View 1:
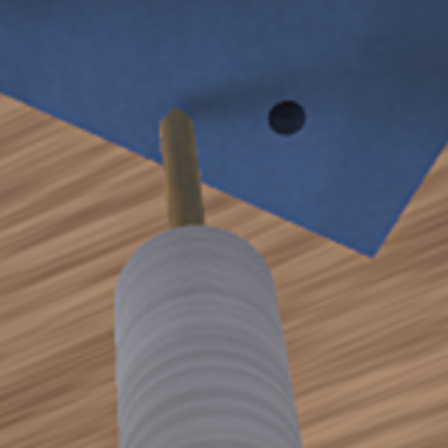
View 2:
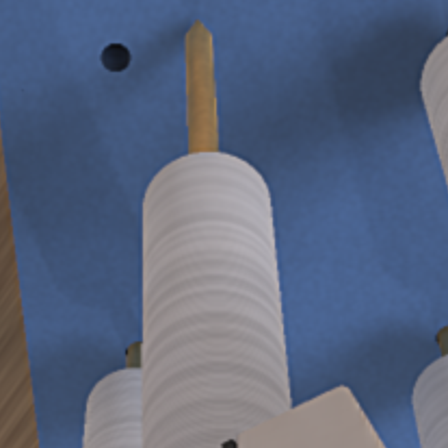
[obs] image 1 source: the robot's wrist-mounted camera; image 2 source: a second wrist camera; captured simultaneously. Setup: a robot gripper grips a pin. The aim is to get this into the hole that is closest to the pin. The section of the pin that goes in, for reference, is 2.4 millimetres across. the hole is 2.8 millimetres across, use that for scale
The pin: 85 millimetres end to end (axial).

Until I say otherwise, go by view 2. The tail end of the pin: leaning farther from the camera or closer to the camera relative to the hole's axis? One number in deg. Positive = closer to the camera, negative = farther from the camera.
-5

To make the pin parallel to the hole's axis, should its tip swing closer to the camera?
No

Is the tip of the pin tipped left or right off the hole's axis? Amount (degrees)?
Left, 1°

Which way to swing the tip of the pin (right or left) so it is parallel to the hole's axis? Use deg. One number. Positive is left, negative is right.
-1

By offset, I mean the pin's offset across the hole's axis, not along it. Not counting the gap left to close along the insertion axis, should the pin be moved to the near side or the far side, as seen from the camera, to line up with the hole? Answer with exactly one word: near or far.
far

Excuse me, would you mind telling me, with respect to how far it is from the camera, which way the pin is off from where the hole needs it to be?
Too near the camera
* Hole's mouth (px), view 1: (286, 118)
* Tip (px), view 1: (174, 109)
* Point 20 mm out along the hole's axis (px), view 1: (300, 255)
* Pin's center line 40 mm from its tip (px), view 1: (200, 359)
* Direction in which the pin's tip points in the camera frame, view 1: [0.02, -0.55, 0.83]
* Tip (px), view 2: (197, 21)
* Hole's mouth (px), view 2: (115, 57)
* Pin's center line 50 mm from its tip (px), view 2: (213, 346)
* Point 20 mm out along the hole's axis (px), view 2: (107, 147)
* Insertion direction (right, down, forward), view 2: [0.07, -0.58, 0.81]
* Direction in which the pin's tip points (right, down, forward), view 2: [0.04, -0.66, 0.75]
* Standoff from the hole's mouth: 0.2 mm
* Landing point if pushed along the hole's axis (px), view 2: (197, 20)
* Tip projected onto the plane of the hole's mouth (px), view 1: (174, 108)

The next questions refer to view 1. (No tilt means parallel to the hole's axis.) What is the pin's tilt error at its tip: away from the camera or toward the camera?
The tip is off by 5° away from the camera.

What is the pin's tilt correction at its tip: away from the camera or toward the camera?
The tip needs 5° toward the camera.
